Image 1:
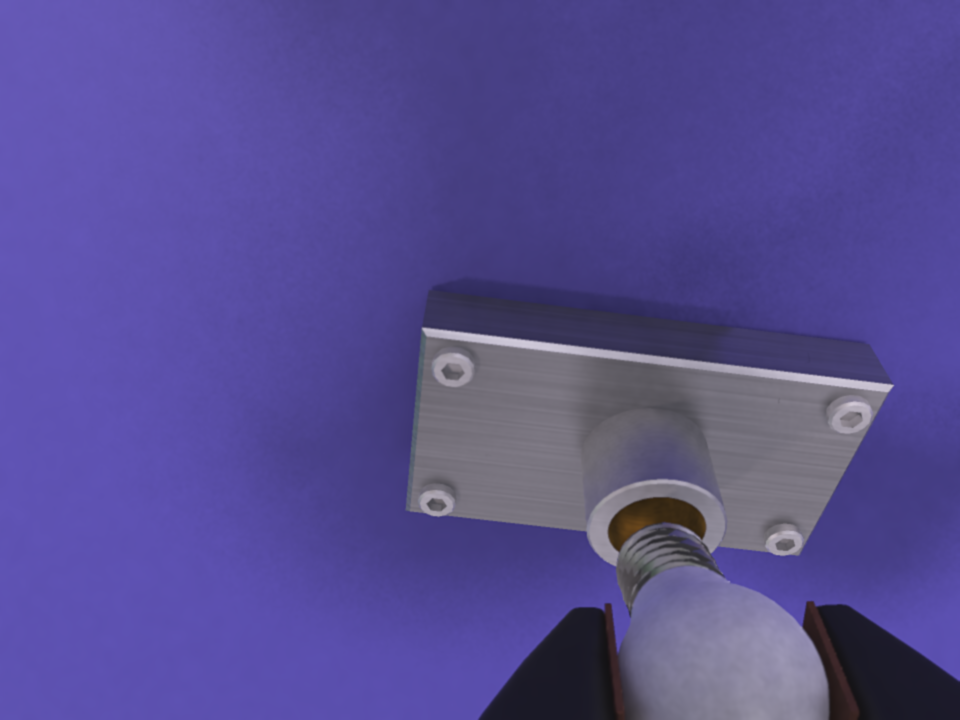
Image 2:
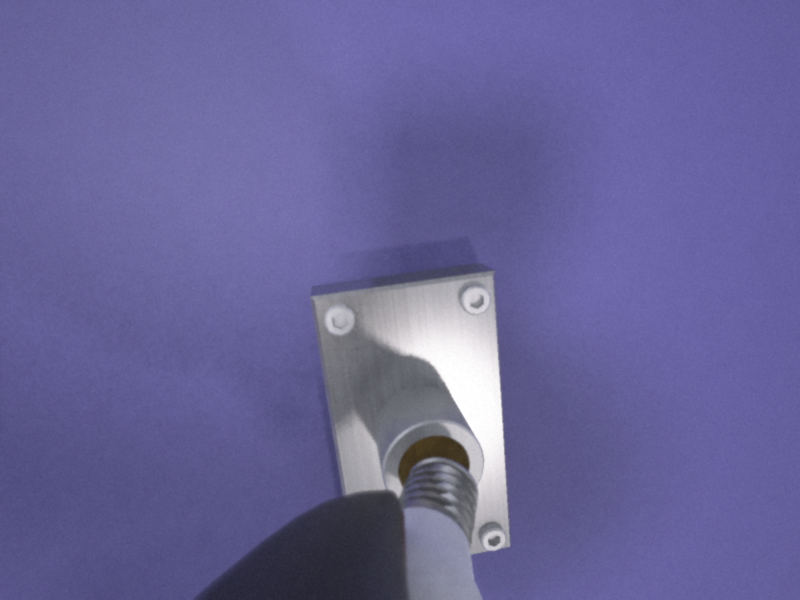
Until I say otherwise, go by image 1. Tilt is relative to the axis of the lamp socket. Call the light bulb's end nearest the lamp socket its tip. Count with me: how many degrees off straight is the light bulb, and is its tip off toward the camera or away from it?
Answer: 23 degrees, away from the camera.
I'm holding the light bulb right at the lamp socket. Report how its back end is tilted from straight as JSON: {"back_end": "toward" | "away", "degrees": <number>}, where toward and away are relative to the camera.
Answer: {"back_end": "toward", "degrees": 23}
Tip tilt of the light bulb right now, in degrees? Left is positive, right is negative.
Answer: +8°
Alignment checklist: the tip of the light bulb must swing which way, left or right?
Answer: right
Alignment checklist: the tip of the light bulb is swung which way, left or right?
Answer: left
